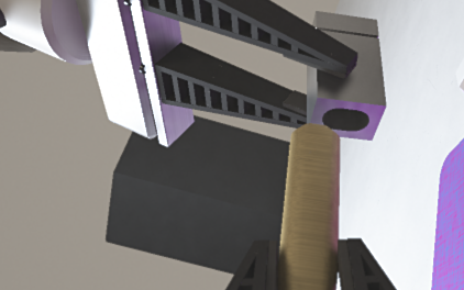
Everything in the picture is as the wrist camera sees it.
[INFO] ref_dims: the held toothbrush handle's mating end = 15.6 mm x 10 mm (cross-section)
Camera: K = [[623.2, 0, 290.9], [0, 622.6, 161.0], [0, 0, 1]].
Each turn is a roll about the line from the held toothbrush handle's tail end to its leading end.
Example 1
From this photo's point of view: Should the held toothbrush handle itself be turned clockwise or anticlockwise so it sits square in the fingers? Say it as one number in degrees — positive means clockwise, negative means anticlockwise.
-9.9
